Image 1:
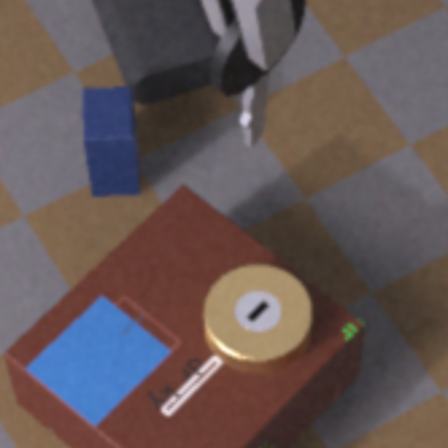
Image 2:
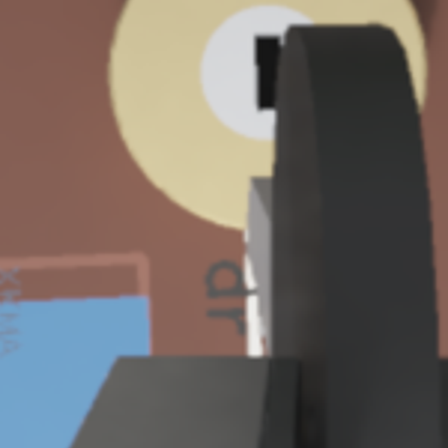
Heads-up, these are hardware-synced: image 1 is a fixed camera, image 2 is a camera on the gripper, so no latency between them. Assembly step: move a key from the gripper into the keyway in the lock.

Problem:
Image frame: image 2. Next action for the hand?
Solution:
Swing the key's tail end 3° left, pivoting on its leading end. Roll it 2° counterclockwise, as seen from its tail end. Shift the key 0.2 cm up in the image. Then guide it straight in.
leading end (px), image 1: [250, 142]
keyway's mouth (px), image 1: [258, 311]
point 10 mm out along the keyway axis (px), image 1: [258, 294]
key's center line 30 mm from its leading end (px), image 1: [255, 73]
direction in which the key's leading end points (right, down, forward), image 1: [-0.07, 0.37, 0.93]
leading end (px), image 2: [267, 234]
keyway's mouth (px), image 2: [268, 72]
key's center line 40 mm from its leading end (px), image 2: [332, 390]
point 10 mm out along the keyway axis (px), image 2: [268, 80]
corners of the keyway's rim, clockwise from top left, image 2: [253, 34], [280, 33], [283, 110], [256, 111]
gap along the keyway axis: 8.9 cm
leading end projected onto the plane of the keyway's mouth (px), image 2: [268, 97]
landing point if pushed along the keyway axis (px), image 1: [252, 316]
